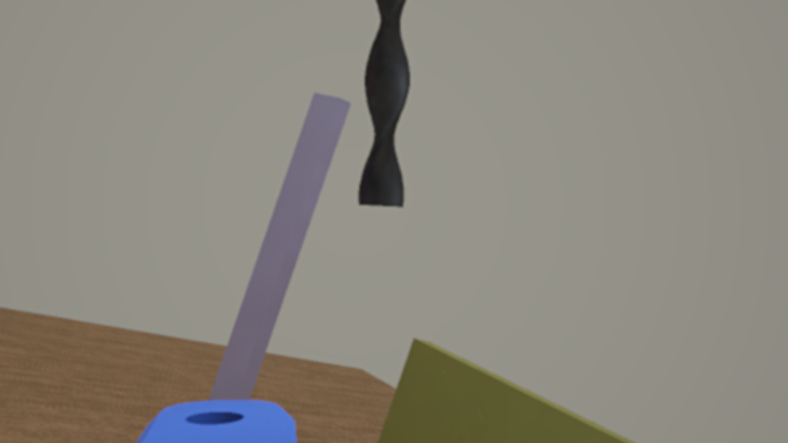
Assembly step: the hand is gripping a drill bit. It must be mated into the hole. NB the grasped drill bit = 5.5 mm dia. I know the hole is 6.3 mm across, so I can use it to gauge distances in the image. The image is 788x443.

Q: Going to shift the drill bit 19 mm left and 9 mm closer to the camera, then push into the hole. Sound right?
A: No. Tilt the drill bit's rear end 4 degrees left, pivoting on its leading end. Then make that move, and push it straight in.

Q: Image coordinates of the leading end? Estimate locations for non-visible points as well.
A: (380, 206)

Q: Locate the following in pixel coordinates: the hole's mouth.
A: (214, 418)

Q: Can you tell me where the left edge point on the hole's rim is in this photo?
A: (185, 418)

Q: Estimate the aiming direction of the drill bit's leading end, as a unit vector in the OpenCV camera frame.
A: [-0.05, 1.00, -0.02]

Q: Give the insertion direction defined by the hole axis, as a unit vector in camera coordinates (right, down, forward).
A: [0.01, 1.00, -0.02]

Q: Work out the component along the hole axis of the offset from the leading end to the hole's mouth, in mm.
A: 23 mm

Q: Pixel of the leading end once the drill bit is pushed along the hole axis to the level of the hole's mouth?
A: (383, 397)

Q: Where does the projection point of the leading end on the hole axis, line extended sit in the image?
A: (212, 206)
